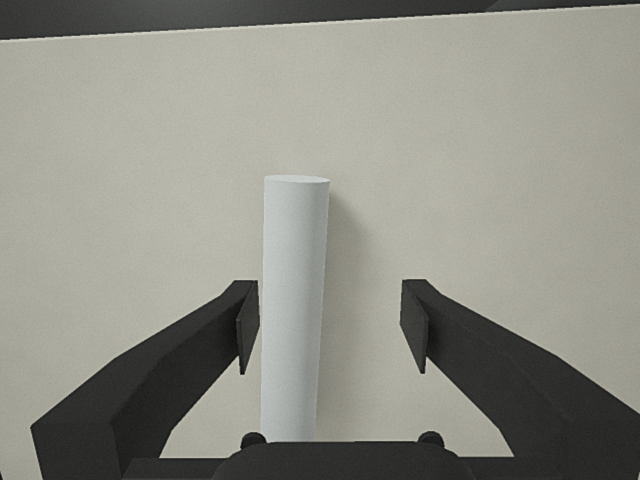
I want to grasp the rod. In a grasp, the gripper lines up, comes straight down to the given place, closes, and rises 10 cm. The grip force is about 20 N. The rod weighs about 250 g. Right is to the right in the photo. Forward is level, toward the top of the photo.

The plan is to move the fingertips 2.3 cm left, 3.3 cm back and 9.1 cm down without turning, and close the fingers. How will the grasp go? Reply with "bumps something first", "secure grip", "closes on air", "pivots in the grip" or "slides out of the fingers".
secure grip

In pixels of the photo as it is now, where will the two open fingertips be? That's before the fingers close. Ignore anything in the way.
[247, 291] and [337, 290]

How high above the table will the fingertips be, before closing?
2.0 cm

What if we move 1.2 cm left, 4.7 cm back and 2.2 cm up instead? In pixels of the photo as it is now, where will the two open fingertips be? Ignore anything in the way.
[227, 429] and [377, 428]

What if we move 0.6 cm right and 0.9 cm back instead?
[273, 321] and [413, 320]
